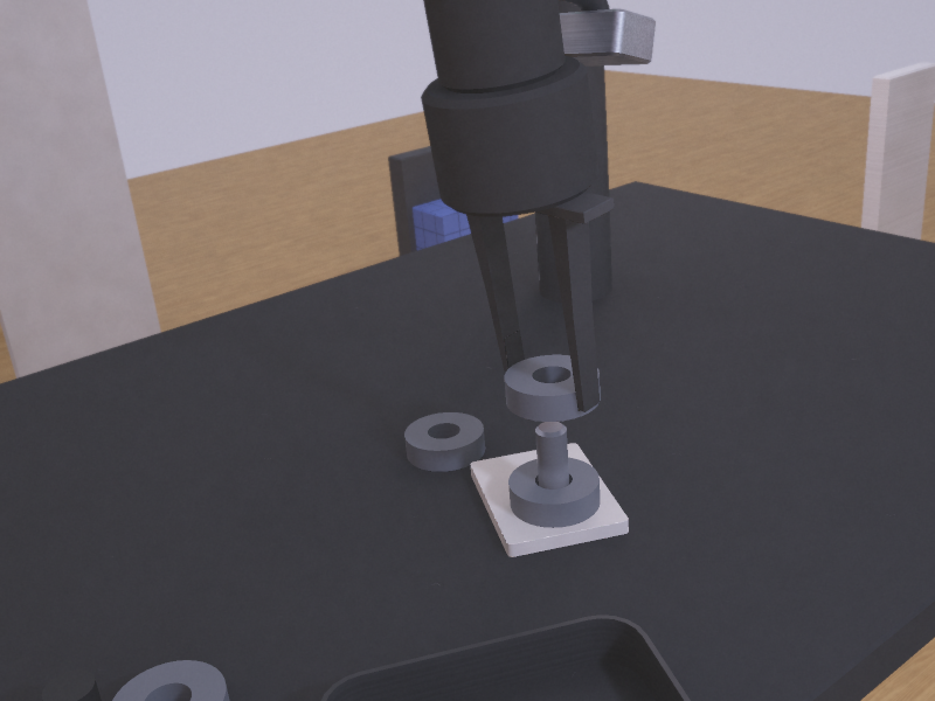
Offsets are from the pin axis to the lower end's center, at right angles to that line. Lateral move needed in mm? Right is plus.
-2.1 mm
